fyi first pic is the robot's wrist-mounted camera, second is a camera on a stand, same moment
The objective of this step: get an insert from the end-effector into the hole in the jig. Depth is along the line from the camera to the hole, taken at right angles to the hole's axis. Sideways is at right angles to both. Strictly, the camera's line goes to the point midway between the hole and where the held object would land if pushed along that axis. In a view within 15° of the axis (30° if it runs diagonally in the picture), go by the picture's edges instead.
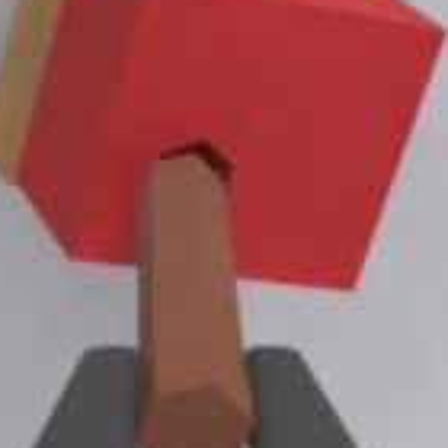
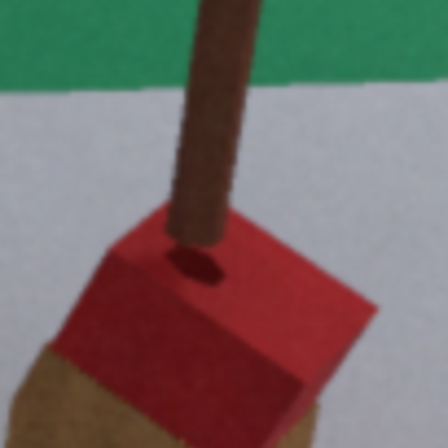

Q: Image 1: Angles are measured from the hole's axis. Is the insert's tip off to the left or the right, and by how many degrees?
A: The right, 11°

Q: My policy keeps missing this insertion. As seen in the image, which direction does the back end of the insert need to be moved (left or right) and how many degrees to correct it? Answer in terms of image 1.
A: Right, 11 degrees

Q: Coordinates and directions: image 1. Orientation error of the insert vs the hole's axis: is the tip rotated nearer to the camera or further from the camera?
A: further

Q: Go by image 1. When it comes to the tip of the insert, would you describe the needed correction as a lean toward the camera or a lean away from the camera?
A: Toward

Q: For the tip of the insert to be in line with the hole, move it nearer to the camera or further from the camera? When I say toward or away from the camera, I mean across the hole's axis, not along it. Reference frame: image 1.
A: further

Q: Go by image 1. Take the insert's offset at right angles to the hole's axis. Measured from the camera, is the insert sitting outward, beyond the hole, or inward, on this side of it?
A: Inward
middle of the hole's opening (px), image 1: (189, 183)
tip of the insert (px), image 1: (180, 192)
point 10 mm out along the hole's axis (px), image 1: (224, 222)
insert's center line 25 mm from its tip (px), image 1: (186, 278)
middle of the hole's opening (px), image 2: (196, 265)
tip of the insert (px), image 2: (193, 236)
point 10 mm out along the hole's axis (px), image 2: (226, 217)
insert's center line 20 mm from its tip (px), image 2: (212, 118)
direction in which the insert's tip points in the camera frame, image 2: [-0.05, 0.89, 0.45]
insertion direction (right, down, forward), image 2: [-0.33, 0.72, 0.60]
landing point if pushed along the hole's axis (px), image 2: (182, 254)
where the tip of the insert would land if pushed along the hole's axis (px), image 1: (168, 178)
